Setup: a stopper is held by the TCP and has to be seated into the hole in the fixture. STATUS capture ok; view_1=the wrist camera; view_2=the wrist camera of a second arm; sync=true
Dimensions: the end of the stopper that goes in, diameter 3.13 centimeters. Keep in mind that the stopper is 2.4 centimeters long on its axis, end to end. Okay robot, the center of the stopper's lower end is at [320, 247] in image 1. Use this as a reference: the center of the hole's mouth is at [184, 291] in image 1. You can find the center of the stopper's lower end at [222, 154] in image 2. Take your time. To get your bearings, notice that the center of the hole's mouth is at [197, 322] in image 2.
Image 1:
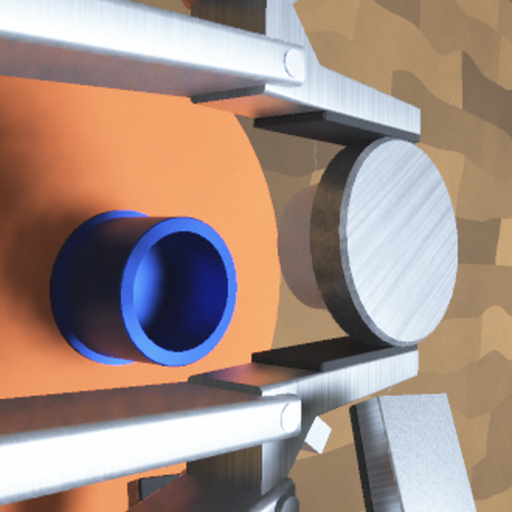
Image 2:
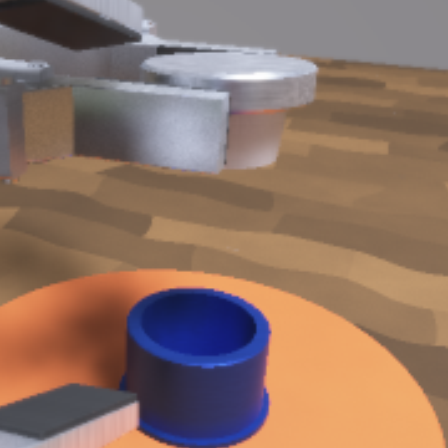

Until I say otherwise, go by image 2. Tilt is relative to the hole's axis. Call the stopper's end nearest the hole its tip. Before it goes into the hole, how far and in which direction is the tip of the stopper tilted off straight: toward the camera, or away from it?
4° toward the camera

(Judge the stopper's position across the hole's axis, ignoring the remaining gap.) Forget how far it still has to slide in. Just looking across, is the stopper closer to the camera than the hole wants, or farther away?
farther away

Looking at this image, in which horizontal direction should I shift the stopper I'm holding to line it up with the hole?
To the left.

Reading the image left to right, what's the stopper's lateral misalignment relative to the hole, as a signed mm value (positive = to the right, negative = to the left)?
+3.2 mm

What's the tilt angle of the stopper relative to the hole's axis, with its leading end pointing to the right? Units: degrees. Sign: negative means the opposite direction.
+1
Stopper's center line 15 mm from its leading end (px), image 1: [373, 243]
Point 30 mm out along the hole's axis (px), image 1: [269, 297]
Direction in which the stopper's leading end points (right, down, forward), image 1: [-0.81, 0.06, 0.58]
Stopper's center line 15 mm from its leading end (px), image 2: [225, 98]
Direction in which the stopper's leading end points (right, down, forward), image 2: [0.00, 0.94, 0.35]
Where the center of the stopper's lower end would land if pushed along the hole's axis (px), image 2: [211, 301]
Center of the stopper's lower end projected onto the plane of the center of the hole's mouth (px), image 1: [185, 244]

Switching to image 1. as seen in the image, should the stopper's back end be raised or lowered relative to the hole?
it should be lowered.
